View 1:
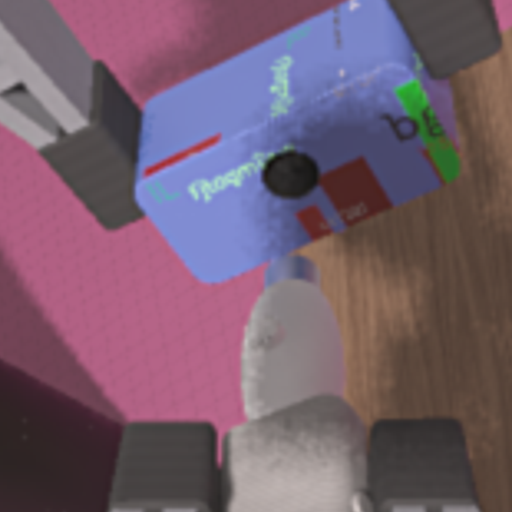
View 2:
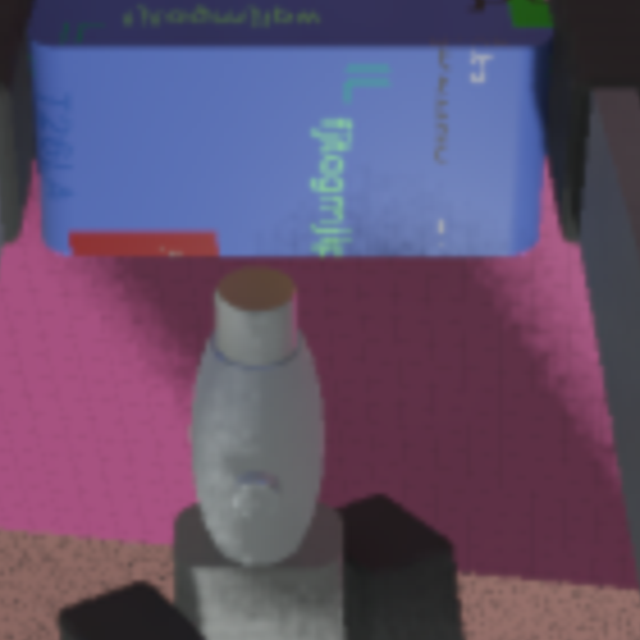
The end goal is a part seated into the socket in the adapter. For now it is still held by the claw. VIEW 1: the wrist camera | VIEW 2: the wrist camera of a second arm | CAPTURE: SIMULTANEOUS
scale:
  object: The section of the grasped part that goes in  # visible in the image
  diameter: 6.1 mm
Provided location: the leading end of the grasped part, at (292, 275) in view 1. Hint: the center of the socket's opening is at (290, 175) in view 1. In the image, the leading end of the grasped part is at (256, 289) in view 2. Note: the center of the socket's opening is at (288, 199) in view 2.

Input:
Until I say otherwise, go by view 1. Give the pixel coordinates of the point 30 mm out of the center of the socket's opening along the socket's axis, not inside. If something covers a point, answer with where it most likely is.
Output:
(293, 364)

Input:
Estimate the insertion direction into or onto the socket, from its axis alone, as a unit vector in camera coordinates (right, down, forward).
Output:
[-0.01, -0.73, 0.68]

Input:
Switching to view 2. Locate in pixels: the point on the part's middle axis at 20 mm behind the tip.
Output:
(257, 496)

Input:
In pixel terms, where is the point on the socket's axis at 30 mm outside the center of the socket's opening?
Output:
(288, 527)

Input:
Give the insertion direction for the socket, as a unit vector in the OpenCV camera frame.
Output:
[0.00, -0.89, -0.45]

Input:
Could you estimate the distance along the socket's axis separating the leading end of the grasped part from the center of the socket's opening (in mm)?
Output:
11

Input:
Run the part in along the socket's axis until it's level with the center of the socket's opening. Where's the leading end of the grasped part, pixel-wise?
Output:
(255, 166)

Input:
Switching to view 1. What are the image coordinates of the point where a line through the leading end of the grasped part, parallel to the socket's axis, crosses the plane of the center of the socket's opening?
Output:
(291, 212)

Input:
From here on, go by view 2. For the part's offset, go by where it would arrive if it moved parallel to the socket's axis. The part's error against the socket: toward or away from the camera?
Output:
Away

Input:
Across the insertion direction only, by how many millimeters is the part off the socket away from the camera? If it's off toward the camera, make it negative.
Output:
+5 mm

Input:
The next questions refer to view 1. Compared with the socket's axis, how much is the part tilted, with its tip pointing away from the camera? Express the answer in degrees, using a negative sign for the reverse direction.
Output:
0.0
